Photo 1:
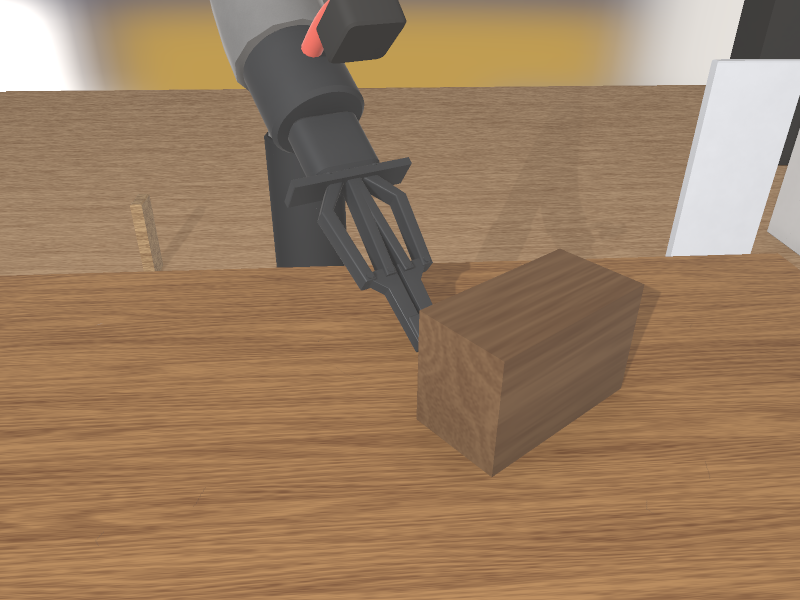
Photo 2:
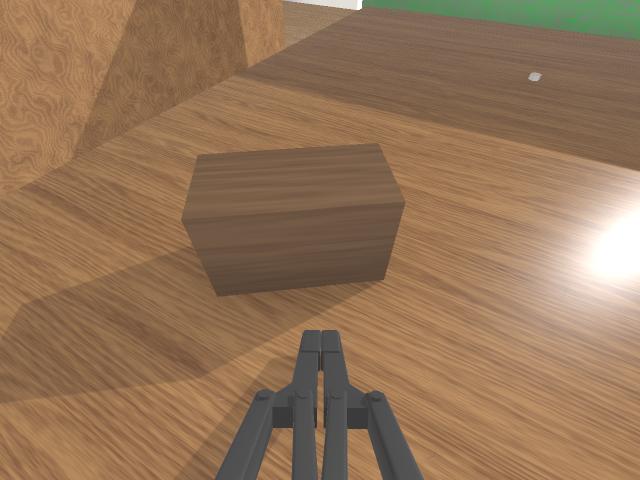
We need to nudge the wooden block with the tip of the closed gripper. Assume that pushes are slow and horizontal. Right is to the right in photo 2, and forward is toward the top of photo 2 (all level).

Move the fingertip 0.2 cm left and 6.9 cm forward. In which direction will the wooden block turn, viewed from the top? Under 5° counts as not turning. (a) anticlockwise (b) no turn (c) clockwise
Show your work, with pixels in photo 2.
The push goes from (321, 339) to (318, 245).
In photo 2, it goes mostly up.
The center of mass is at (296, 221). Projected to the push's height, it's at (298, 248).
The push's line passes right of the center of mass.
Pushing up, right of the center of mass, turns it counterclockwise.
Answer: a

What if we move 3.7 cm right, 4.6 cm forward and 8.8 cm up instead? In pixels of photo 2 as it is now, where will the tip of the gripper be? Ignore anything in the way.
(405, 154)
